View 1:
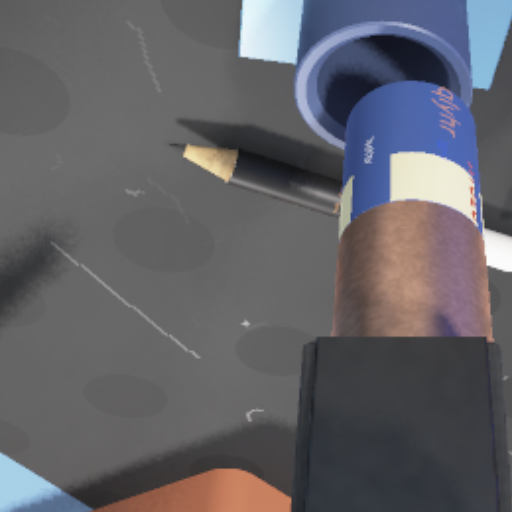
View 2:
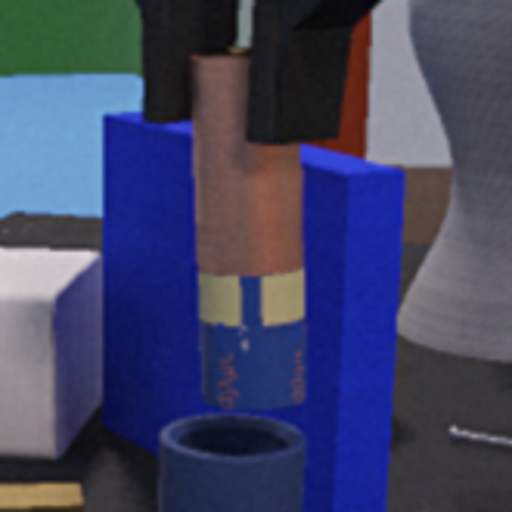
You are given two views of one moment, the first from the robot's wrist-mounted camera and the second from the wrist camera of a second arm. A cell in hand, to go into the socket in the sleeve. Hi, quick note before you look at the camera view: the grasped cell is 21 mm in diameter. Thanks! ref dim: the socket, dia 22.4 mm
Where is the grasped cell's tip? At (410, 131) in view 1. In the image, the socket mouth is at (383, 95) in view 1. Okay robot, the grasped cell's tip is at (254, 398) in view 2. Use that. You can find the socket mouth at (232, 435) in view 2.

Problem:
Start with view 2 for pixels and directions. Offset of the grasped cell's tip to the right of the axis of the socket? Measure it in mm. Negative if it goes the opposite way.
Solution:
4.2
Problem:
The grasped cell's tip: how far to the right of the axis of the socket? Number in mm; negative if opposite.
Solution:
4.2
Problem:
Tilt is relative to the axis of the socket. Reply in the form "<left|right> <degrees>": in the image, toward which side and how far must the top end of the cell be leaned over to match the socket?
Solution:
right 3.2
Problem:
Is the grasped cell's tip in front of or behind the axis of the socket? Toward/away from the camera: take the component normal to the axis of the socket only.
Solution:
behind
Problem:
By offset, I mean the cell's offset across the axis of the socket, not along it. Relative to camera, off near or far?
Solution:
Far
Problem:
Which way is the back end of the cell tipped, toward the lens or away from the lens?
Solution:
Away from the lens
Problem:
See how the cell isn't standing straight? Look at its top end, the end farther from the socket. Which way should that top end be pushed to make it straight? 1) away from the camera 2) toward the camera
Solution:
2
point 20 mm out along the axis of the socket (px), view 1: (381, 182)
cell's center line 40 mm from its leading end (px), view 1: (412, 322)
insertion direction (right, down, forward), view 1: [0.00, -0.73, 0.68]
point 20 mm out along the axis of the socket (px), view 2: (235, 340)
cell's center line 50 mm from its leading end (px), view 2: (247, 154)
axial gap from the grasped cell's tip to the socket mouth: 7.2 mm
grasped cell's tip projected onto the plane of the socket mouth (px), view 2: (253, 432)
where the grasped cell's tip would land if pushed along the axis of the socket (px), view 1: (410, 102)
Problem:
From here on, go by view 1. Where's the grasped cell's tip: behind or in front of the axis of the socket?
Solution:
behind
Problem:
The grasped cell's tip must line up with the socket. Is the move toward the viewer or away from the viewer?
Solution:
toward
